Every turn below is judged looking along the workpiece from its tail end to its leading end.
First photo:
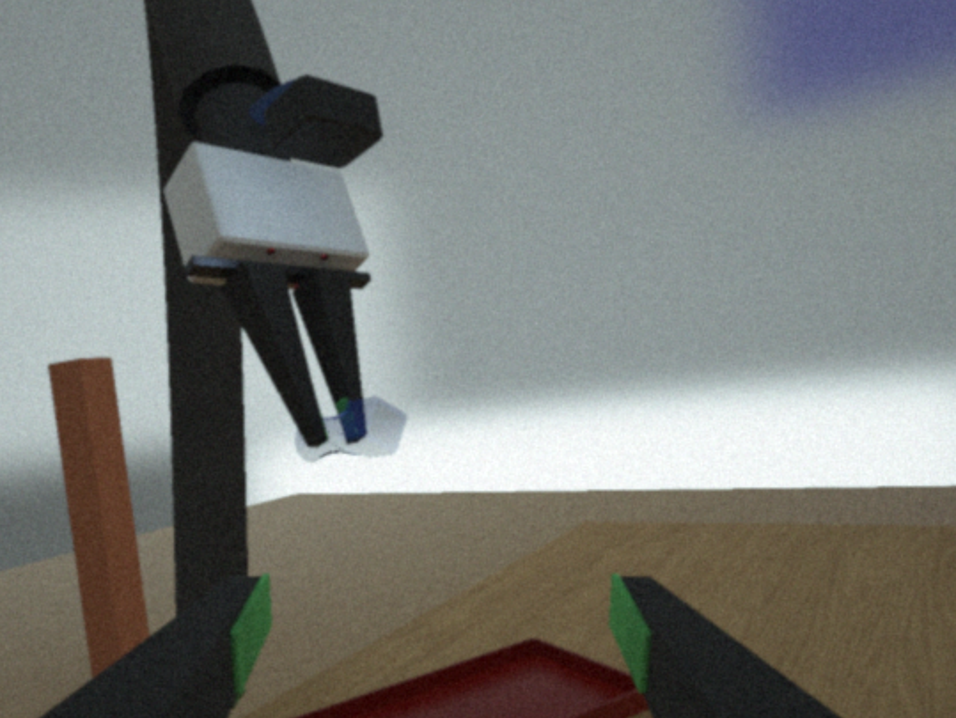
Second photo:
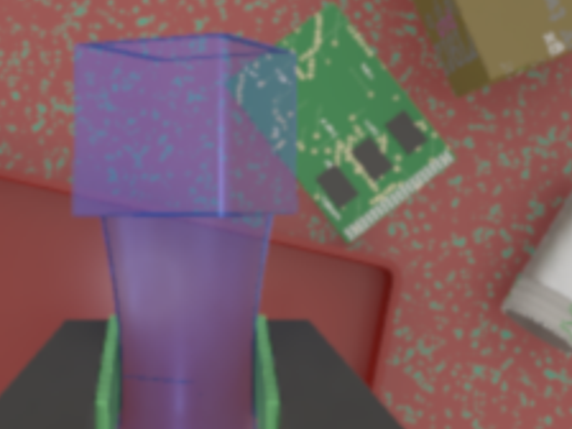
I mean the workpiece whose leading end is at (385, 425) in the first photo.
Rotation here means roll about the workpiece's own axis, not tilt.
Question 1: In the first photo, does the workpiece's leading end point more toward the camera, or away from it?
Toward
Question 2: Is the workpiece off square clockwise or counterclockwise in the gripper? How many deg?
Counterclockwise, 28°
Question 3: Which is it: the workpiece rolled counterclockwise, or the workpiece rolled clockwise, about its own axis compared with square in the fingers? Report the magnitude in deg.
Counterclockwise, 28°
